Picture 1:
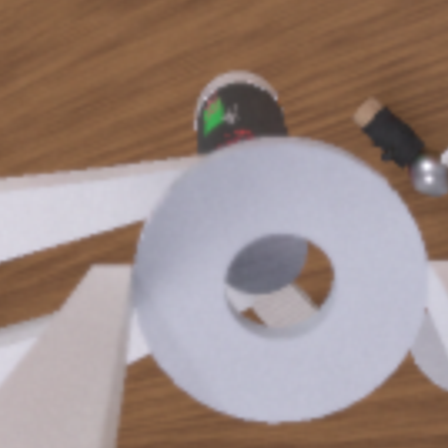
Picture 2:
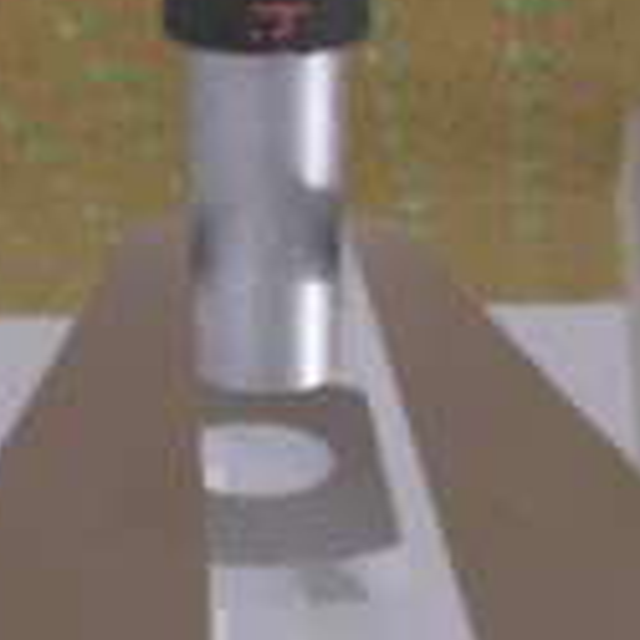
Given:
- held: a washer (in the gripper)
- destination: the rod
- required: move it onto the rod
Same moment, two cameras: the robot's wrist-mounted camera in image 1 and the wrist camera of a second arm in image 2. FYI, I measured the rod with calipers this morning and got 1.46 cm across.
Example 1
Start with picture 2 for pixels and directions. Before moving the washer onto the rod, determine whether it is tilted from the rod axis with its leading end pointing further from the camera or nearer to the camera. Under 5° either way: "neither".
neither
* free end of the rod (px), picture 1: [258, 249]
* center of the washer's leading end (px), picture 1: [278, 275]
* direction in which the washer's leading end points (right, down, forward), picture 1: [-0.01, -0.23, 0.97]
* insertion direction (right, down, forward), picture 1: [-0.01, -0.23, 0.97]
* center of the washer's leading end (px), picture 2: [253, 457]
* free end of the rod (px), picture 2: [261, 360]
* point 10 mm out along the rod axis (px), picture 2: [260, 458]
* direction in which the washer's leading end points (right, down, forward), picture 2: [0.00, -0.98, -0.20]
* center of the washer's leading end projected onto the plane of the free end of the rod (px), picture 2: [254, 351]
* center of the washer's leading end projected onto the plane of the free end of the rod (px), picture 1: [273, 249]
